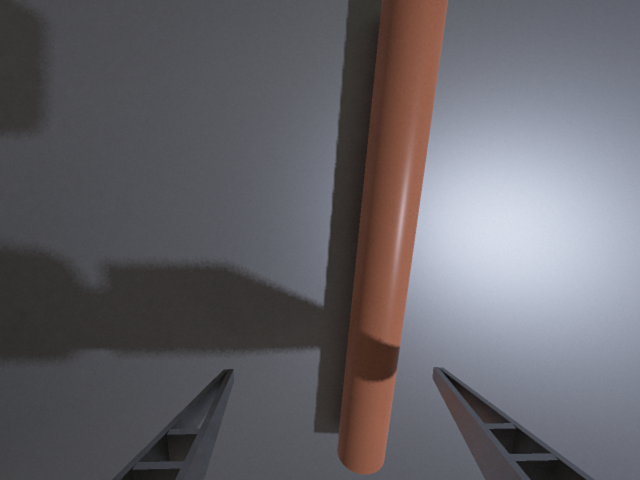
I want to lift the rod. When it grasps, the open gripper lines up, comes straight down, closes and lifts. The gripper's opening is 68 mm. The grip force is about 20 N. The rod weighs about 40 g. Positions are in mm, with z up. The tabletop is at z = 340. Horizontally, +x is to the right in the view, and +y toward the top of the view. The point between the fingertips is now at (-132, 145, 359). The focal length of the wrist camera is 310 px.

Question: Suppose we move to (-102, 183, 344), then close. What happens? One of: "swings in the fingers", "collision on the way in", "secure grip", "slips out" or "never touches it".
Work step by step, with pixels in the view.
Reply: Open fingertips: (321, 253) and (505, 254)
Their height above the table: 4 mm
Way in: clear.
The fingers overlap it by 15 mm from their tips.
Width at the pads: 18 mm
Once gripped, the pads press on it head-on.
Weight: about 40 g
Center of mass: (383, 260), 1 mm horizontally from the middle of where it's gripped
The pads can hold that.
Answer: secure grip
